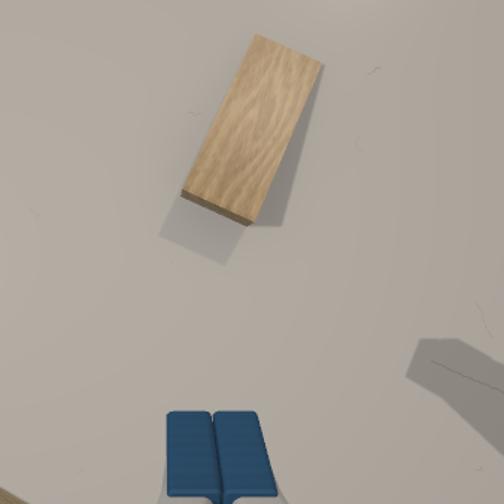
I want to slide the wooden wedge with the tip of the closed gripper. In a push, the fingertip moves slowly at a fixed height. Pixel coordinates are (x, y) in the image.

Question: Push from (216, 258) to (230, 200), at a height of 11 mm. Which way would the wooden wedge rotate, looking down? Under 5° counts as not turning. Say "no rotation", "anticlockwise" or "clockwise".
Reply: no rotation
